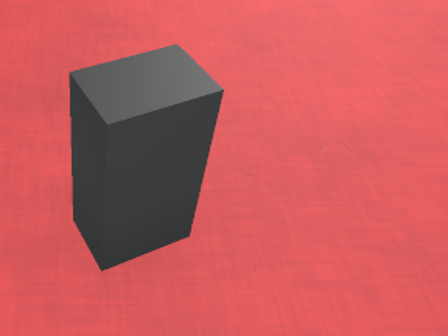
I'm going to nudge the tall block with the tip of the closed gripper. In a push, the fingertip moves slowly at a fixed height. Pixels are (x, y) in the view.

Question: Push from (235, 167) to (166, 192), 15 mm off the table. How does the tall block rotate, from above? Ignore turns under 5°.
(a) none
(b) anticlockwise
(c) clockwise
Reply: a
